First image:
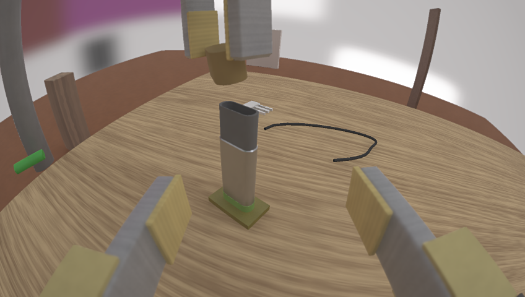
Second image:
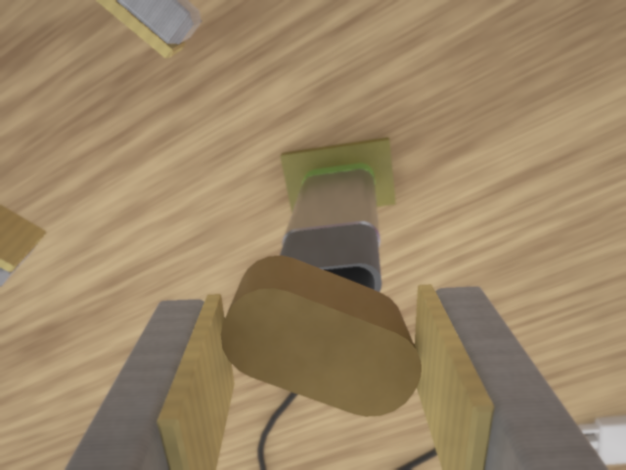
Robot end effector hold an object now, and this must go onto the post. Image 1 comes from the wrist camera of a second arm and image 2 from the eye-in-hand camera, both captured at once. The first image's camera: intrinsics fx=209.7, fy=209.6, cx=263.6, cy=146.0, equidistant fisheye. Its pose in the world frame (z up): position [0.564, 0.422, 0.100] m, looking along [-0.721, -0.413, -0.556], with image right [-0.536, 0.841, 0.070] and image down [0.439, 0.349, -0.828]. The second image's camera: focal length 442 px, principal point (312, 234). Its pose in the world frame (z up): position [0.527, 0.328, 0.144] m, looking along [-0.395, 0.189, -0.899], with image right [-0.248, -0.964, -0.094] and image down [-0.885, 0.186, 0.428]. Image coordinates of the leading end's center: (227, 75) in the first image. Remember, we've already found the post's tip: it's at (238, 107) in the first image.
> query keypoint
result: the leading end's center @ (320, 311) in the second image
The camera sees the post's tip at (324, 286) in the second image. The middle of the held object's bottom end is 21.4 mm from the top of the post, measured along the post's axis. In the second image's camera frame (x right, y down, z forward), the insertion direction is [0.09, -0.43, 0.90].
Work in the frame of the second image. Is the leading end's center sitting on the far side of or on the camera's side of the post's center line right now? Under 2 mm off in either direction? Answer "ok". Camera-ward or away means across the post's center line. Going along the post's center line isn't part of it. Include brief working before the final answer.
The second image: leading end at (320, 311), post at (324, 286)
The first image: leading end at (227, 75), post at (238, 107)
Let g be the gap along the axis, d the offset away from the second image's camera, and s the offset to the right in the second image
s ≈ -0.2 mm
In the second image it looks 5.0 mm out along the axis: 0.53 g + 0.85 d = 5.0
In the first image it looks 17.9 mm out along the axis: 0.92 g + 0.21 d + 0.34 s = 17.9
Solving: g = 21.2 mm, d = -7.3 mm
Answer: Camera's side
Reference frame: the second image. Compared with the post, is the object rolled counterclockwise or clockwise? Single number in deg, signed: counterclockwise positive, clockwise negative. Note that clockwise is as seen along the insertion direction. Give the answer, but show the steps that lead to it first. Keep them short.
Across its leading end, its midline runs from (241, 280) to (397, 340)
Matched to the post, that would run from (237, 323) to (405, 298)
So it's rolled about 32° clockwise
Answer: -32
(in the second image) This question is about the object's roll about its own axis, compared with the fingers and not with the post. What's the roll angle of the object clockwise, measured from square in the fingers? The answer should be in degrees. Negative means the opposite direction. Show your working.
Across its leading end, its midline runs from (241, 280) to (397, 340)
Square in the fingers, that would run from (236, 314) to (405, 307)
So it's rolled about 25° clockwise
Answer: 25
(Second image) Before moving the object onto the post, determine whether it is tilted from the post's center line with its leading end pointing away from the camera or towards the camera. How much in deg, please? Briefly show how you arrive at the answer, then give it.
Leading end at (320, 311)
10 mm back along its center line: (321, 335)
If it were straight, that would be at (316, 343)
The difference has a component of 7.5 px towards the camera
At about 4.38 px/mm, that's 7.5 / 4.38 = 1.7 mm
Its back end leans asin(1.7 / 10) = 10° that way, so its leading end points away from the camera
Answer: Away, 10 degrees
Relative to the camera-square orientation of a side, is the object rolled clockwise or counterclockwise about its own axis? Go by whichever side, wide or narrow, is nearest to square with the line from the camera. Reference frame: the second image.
Clockwise
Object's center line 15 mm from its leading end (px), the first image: (222, 49)
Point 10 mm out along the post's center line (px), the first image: (238, 92)
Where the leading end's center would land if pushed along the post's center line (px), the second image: (327, 260)
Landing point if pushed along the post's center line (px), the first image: (227, 110)
